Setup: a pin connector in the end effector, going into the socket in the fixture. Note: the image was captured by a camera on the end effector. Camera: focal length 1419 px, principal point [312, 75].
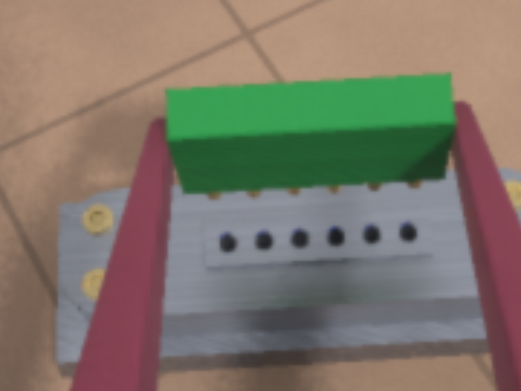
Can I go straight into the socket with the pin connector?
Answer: Yes. It's lined up and straight, so guide it straight in.
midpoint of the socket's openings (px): [318, 237]
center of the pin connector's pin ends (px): [314, 187]
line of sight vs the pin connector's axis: 19 degrees
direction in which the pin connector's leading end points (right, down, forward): [0.02, 0.40, 0.92]
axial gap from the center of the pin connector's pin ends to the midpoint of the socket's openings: 21.4 mm
